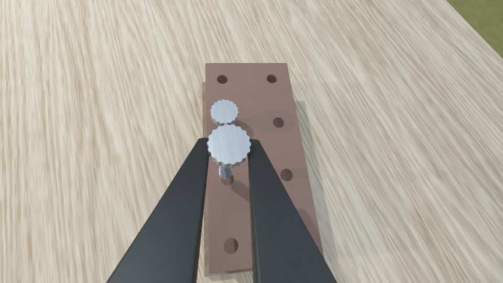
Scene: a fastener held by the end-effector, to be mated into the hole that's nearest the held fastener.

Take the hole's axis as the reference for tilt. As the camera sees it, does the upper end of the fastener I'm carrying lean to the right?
Yes

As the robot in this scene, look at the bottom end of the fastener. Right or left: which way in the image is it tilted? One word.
left

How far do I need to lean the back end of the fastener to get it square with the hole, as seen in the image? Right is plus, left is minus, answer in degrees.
-2°

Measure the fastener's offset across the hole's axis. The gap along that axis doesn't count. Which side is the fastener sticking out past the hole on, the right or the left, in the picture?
left

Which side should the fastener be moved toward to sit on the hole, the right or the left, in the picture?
right
